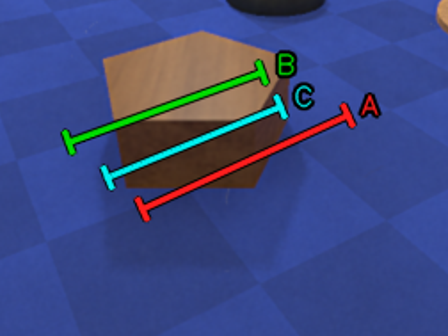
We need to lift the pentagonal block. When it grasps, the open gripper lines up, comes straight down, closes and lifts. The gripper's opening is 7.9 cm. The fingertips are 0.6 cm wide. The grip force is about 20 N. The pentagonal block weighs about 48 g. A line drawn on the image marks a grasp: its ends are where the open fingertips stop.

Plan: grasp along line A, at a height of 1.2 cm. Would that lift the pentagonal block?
No.
